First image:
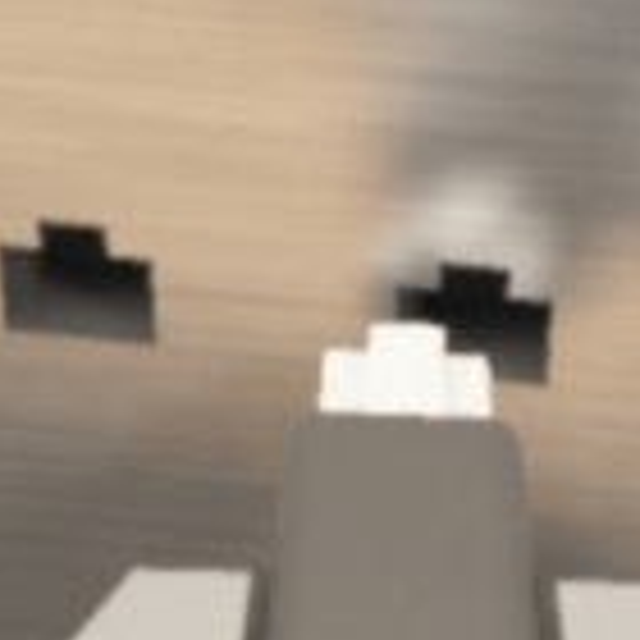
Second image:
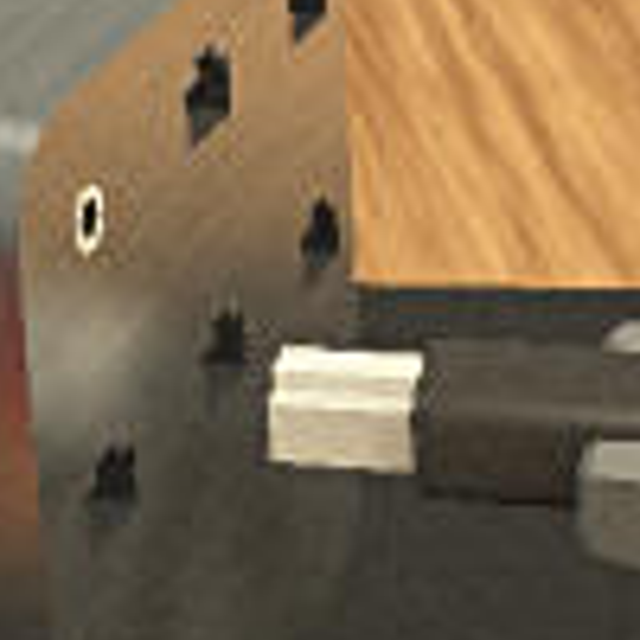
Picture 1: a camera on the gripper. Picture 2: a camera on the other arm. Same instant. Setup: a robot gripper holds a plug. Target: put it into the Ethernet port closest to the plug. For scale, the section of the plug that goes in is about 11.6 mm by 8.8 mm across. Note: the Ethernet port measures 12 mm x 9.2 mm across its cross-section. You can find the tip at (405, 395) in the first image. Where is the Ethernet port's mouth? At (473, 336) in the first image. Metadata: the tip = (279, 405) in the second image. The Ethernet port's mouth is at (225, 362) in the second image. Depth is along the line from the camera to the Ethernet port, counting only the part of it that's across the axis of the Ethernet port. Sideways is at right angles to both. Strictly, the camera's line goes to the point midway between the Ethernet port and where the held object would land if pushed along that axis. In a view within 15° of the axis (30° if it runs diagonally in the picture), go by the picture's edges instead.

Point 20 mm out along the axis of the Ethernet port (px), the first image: (436, 452)
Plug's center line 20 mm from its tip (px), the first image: (404, 525)
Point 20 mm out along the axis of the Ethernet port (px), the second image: (405, 388)
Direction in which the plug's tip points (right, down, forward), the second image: [-0.94, -0.02, 0.33]
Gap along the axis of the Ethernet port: 8 mm
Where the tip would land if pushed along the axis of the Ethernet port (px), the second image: (212, 395)
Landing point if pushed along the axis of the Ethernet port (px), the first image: (420, 354)
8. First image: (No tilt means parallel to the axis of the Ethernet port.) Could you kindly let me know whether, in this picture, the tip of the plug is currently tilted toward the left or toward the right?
The tip is tilted toward the left.
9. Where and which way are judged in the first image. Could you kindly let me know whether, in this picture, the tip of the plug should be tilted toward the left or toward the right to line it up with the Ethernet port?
The tip should be tilted toward the right.
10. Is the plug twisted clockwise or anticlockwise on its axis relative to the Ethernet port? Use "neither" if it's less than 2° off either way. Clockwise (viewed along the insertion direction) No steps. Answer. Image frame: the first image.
neither
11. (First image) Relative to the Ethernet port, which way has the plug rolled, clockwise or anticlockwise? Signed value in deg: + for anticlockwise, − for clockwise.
0
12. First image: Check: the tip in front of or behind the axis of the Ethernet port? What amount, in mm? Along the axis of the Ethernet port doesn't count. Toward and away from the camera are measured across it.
3 mm behind
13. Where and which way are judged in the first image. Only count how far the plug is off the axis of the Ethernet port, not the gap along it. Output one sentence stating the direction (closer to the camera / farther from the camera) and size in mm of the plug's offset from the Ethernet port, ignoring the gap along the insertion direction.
The plug is 3 mm farther from the camera.
